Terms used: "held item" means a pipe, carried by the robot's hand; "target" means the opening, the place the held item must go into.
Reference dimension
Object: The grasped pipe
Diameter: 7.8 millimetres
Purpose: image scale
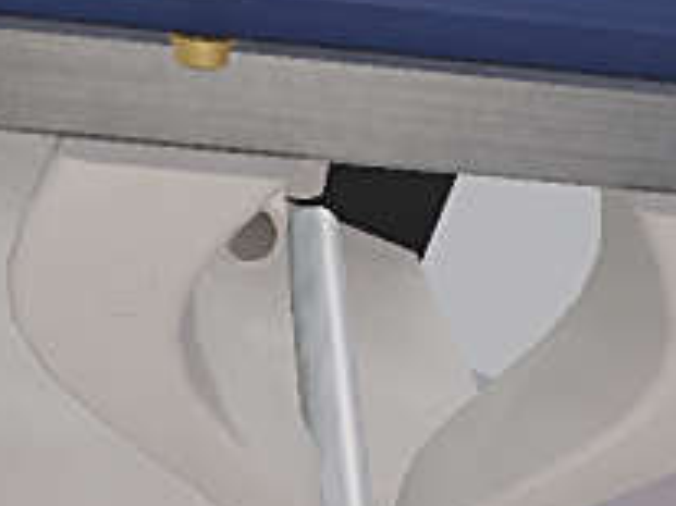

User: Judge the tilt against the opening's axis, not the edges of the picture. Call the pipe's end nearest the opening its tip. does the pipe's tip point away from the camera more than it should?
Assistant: no

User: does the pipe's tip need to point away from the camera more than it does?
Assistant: yes

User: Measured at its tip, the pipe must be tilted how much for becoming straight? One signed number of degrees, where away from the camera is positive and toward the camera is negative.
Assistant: +8°

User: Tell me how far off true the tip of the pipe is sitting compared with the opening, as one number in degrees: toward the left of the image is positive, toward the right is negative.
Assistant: 2°

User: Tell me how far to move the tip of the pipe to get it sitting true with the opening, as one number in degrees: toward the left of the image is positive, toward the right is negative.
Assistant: -2°

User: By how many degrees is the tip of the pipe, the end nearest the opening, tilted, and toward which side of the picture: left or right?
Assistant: 2° to the left

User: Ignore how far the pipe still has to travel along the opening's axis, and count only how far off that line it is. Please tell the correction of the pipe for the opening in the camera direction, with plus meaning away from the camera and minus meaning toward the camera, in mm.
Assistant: +2.2 mm

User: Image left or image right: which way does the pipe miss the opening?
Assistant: Image right

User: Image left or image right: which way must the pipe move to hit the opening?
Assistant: Image left
